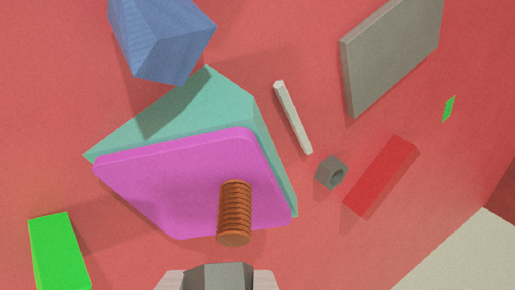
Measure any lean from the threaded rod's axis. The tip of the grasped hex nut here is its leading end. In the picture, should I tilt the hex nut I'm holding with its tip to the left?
No
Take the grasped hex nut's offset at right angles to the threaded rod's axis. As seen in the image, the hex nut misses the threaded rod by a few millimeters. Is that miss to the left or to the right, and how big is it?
To the left, 5 mm
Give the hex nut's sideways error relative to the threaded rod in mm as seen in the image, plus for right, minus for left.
-5 mm
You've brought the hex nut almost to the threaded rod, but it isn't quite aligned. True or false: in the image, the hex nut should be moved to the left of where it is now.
False
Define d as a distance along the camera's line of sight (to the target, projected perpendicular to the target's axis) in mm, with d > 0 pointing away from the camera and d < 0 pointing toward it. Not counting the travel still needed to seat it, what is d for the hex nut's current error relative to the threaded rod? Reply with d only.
2
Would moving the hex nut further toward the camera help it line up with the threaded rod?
Yes
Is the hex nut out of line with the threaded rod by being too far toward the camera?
No
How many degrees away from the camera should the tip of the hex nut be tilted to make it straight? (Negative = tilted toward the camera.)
9.0°
